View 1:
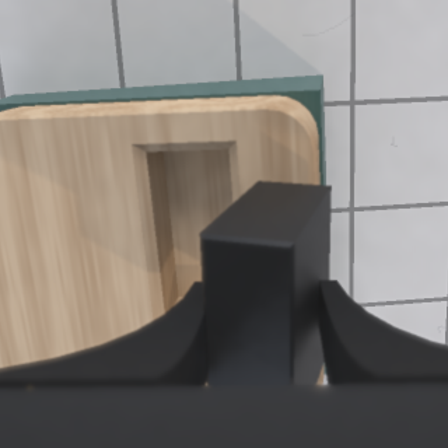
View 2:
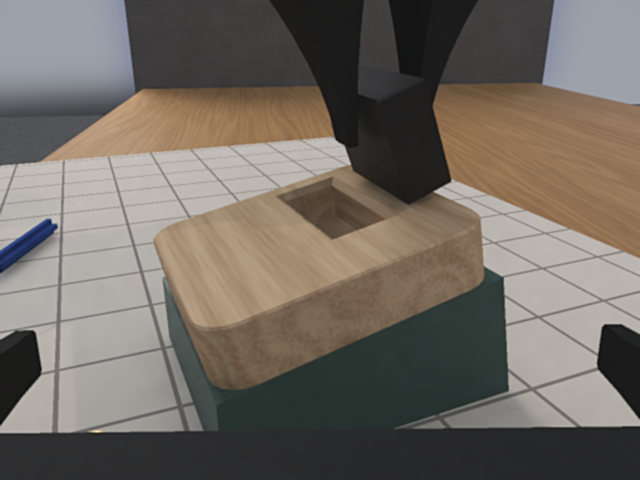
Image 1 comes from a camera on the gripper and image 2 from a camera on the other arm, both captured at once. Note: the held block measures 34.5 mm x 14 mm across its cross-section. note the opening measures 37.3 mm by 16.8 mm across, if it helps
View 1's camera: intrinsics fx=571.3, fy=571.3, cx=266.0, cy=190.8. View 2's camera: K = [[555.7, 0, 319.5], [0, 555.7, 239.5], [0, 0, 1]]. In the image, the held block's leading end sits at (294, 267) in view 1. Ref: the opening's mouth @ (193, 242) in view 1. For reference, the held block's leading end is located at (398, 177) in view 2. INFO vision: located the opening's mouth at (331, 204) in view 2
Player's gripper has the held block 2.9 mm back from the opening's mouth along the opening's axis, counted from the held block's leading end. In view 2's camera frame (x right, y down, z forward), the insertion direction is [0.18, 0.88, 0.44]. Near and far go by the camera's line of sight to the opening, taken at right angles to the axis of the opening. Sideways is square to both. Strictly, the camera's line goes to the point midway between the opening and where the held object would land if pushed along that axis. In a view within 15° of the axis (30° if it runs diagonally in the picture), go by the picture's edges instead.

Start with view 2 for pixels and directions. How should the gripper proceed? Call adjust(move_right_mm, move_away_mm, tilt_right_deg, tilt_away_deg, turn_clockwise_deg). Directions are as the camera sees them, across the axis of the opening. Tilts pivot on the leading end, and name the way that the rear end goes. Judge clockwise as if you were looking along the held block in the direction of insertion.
adjust(-20.5, -5.0, 9, 4, -3)
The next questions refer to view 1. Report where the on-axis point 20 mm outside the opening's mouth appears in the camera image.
(165, 285)
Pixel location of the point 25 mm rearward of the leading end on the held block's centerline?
(257, 331)
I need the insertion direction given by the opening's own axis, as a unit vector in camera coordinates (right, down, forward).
[0.11, -0.28, 0.95]
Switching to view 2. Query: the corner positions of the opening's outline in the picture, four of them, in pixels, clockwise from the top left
(282, 195), (330, 179), (389, 214), (333, 235)
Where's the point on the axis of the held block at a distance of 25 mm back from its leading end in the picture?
(374, 97)
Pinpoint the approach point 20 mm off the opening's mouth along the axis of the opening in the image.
(319, 138)
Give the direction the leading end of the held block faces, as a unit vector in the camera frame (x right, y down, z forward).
[0.33, 0.81, 0.49]
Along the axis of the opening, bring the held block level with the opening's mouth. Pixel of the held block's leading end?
(400, 186)
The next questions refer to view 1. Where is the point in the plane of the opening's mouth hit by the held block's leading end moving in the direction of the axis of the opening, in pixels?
(295, 261)
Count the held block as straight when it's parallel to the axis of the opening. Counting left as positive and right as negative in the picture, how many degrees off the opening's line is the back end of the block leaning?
9°
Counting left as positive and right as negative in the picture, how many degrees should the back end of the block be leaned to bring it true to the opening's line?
-9°
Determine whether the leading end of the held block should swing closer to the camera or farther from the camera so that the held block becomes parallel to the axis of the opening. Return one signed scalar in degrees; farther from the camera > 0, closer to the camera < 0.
4
